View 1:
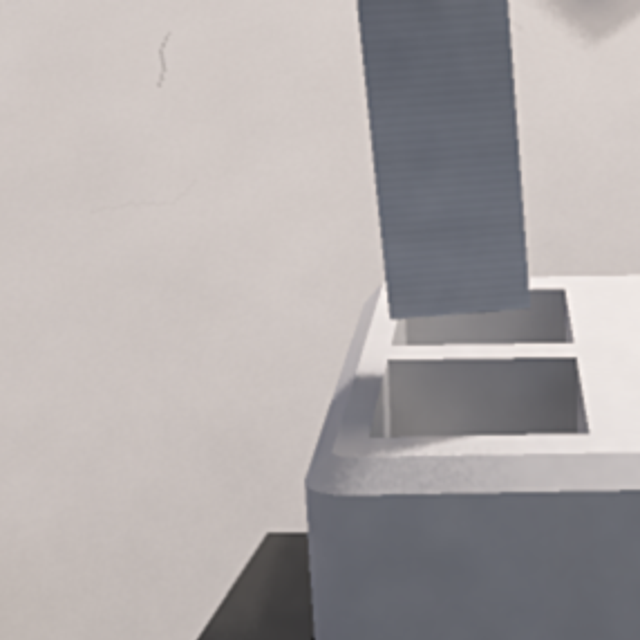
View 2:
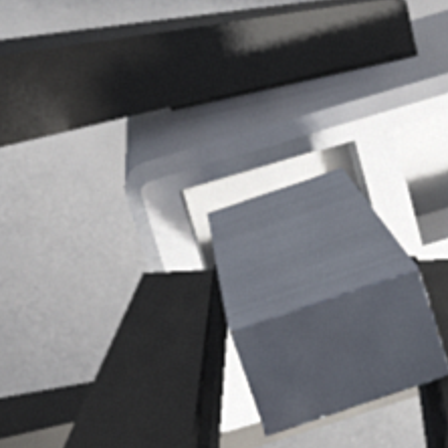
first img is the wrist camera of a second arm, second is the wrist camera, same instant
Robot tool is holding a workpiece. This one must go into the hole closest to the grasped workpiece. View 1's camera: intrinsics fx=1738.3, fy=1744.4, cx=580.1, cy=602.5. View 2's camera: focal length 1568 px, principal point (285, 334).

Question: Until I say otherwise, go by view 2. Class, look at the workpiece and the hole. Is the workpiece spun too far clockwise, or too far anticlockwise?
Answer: anticlockwise
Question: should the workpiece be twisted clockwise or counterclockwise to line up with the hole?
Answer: clockwise
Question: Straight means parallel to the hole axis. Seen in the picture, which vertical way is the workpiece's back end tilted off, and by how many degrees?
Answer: Up, 3°
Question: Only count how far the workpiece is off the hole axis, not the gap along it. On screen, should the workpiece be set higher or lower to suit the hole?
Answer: lower
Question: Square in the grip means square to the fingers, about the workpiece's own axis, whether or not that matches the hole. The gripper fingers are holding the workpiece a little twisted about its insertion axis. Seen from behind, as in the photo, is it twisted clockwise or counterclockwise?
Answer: Counterclockwise
